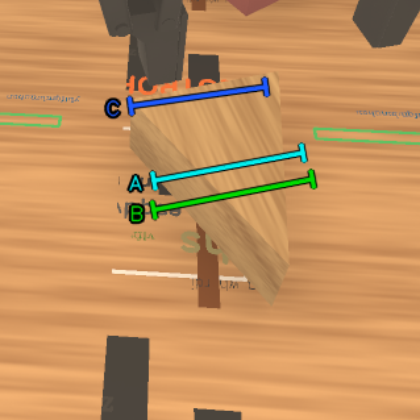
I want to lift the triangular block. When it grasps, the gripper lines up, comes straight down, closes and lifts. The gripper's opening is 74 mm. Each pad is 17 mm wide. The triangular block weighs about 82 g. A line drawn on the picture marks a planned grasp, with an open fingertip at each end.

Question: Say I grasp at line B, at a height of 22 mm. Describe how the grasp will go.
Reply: It's held firmly, and lifts cleanly.
